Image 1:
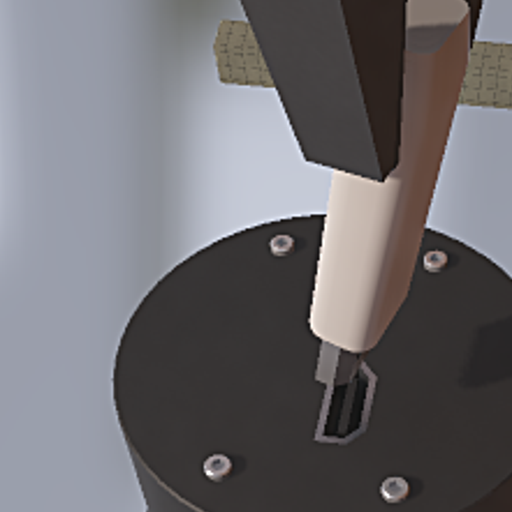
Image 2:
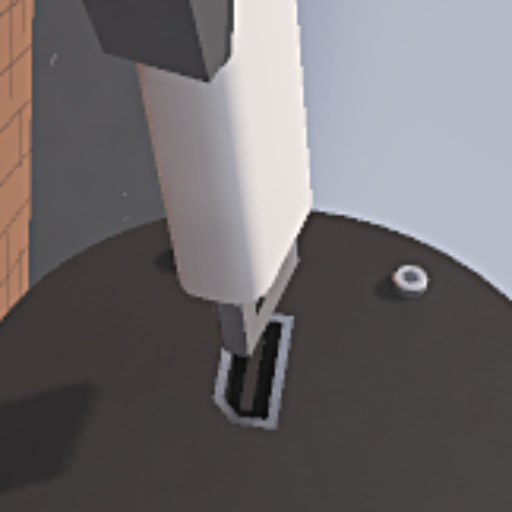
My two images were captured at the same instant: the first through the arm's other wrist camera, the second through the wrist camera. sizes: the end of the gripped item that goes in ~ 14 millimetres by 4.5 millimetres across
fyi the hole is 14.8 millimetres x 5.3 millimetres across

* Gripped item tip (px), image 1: [349, 355]
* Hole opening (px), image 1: [347, 401]
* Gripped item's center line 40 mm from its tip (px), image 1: [404, 96]
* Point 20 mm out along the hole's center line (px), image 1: [345, 301]
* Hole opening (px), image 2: [252, 367]
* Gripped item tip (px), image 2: [255, 306]
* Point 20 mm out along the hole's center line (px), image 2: [265, 231]
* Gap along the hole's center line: 9.6 mm
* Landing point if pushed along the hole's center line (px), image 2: [249, 367]
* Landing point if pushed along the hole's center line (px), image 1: [350, 400]
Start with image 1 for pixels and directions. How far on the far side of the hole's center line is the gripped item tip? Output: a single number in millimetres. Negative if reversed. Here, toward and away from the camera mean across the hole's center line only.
0.1
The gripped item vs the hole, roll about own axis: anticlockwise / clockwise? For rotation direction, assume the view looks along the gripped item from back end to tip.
Clockwise
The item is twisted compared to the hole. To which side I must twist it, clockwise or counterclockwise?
Counterclockwise
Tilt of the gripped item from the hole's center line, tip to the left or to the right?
Left
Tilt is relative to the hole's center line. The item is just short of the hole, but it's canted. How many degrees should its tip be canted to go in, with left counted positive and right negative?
-10°
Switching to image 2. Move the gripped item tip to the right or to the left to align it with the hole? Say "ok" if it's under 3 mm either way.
ok
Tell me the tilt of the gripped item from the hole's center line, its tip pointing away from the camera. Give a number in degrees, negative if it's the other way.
2
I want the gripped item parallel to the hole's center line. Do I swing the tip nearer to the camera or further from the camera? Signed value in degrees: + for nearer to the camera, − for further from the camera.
2
